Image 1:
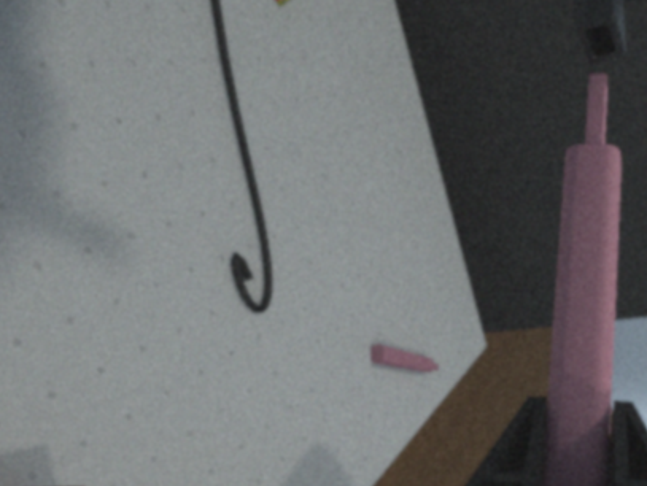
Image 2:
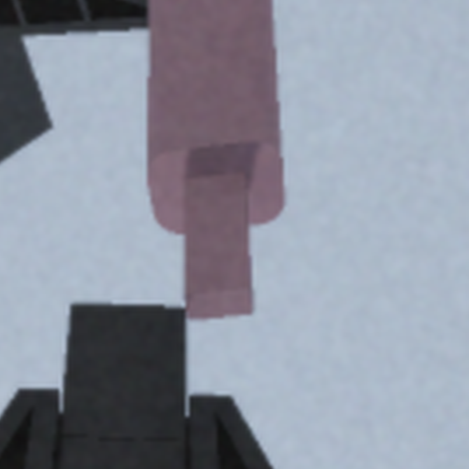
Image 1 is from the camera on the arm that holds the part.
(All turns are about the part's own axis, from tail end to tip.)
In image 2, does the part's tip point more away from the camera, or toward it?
Toward
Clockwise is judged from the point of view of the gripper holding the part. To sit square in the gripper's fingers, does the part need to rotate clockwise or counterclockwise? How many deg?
5° clockwise
